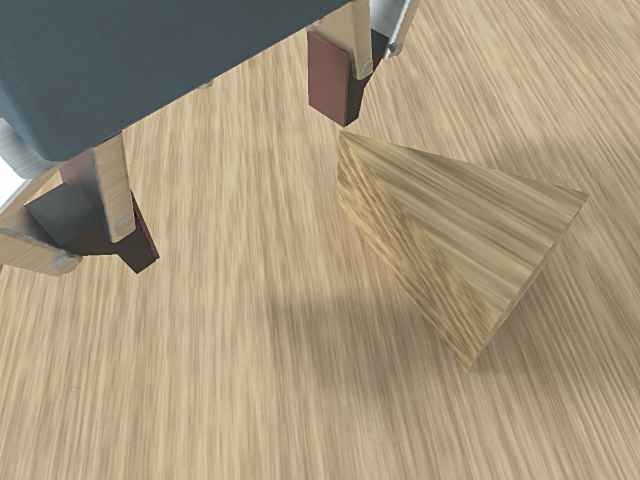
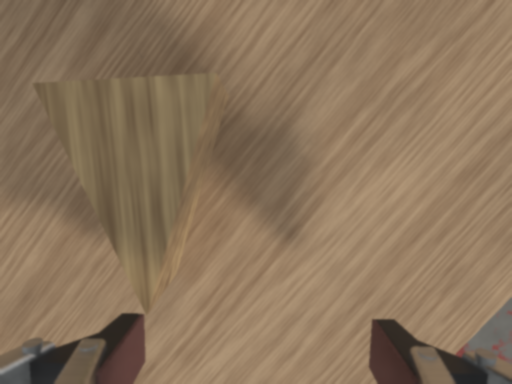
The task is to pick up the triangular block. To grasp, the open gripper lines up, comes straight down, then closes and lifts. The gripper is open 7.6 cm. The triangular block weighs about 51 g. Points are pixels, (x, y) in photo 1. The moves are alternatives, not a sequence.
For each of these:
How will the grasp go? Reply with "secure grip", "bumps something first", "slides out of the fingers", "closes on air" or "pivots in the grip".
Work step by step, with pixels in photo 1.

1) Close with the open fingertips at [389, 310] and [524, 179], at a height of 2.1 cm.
Way in: clear.
The fingers overlap it by 1.6 cm from their tips.
Width at the pads: 4.6 cm
Once gripped, the pads press on it about 20° from head-on.
Weight: about 51 g
Center of mass: [457, 240], 0.2 cm horizontally from the middle of where it's gripped
The pads can hold that.
Answer: secure grip

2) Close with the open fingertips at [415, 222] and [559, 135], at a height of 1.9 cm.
Way in: a finger hits the triangular block at [404, 172].
Answer: bumps something first

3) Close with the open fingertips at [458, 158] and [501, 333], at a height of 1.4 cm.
Way in: a finger hits the triangular block at [494, 299].
Answer: bumps something first
